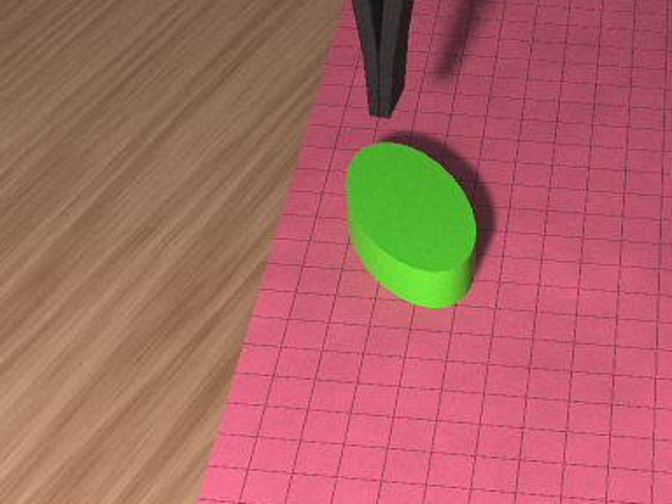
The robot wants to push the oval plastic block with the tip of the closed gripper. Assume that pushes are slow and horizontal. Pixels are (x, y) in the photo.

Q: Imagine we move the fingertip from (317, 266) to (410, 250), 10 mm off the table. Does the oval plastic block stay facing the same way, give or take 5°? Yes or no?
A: No
